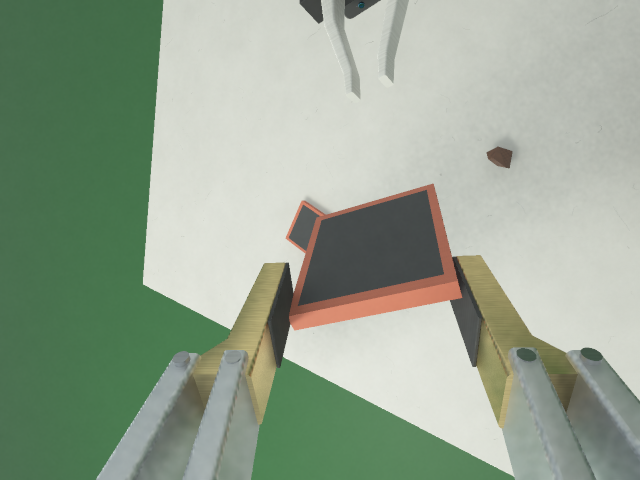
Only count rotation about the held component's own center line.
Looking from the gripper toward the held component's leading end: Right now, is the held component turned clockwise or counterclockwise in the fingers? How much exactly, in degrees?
16° counterclockwise
